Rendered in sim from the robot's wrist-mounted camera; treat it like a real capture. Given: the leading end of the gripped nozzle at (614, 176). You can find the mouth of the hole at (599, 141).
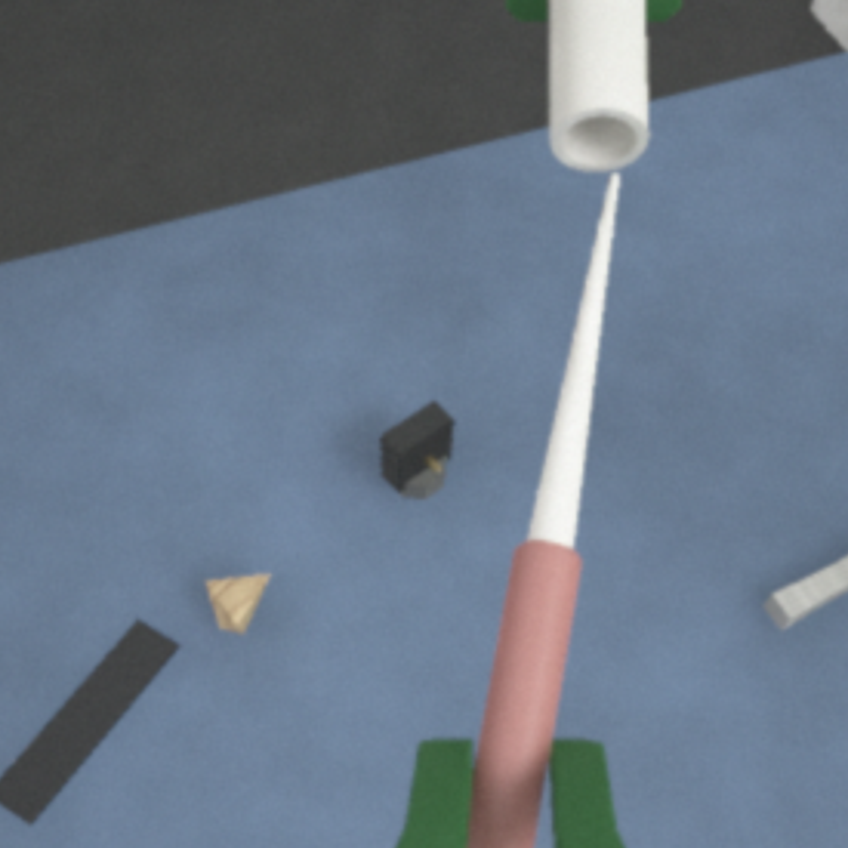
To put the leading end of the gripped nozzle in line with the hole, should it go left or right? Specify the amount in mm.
2 mm left
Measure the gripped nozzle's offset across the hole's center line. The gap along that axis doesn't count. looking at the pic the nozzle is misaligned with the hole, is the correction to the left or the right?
to the left
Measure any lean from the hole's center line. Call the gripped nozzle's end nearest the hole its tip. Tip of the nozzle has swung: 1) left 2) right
2
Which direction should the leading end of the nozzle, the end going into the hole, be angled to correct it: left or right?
left
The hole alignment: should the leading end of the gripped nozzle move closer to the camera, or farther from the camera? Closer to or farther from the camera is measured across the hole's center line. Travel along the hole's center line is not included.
Closer
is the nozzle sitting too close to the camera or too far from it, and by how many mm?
too far from the camera, 3 mm
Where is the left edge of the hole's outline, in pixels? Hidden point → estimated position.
(562, 143)
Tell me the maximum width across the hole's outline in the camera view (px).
75
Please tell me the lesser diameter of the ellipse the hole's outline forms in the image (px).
48
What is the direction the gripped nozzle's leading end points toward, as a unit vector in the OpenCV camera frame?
[0.18, -0.95, 0.24]
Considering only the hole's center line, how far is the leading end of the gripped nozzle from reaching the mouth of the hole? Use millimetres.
4 mm
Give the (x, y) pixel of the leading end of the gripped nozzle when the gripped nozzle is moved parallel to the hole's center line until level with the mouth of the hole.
(614, 153)
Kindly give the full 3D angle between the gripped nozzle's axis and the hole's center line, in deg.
10
